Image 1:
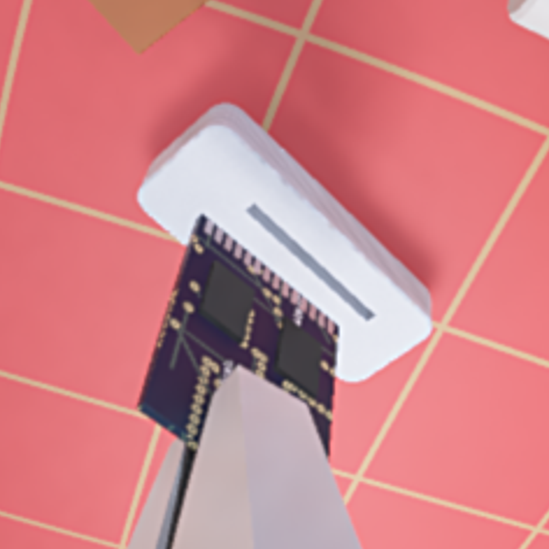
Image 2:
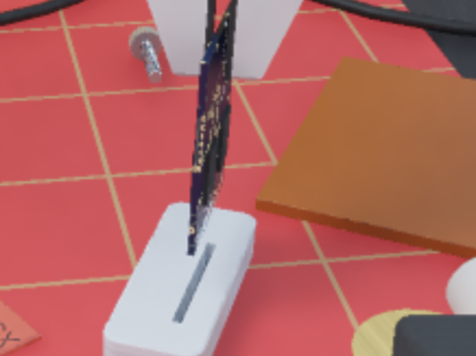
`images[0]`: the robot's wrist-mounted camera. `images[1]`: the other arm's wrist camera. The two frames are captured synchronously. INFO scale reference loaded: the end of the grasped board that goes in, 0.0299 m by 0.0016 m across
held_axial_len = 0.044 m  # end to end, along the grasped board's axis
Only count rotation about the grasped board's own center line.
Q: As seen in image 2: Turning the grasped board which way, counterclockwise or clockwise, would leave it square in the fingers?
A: Counterclockwise

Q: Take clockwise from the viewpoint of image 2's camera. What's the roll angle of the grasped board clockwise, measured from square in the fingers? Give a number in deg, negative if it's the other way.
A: 8
